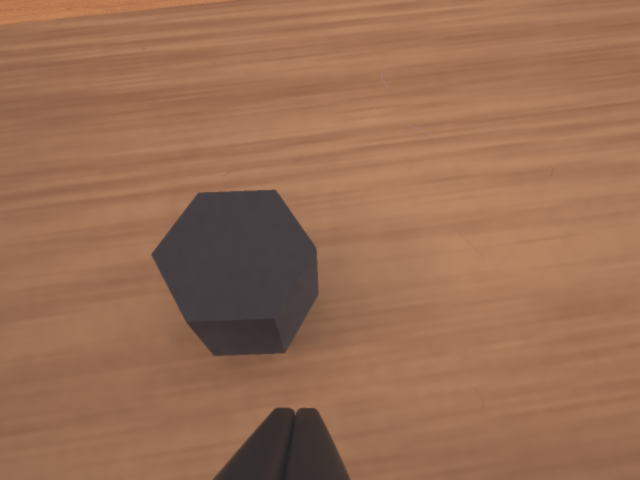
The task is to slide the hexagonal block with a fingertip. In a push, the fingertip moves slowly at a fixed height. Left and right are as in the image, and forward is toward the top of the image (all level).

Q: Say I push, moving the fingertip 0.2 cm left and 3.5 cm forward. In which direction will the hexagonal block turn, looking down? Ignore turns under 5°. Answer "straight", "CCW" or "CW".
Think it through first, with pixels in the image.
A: The push goes from (295, 420) to (293, 310).
In the image, it goes mostly up.
The center of mass is at (243, 276).
The push's line passes right of the center of mass.
Pushing up, right of the center of mass, turns it counterclockwise.
Answer: CCW
